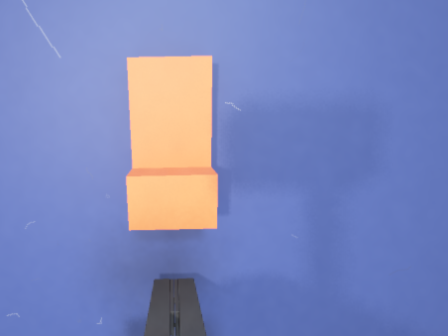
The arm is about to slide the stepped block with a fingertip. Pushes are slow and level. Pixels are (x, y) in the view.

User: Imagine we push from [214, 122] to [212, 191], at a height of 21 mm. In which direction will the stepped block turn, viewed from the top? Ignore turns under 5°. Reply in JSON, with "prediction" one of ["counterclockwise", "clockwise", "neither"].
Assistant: {"prediction": "clockwise"}
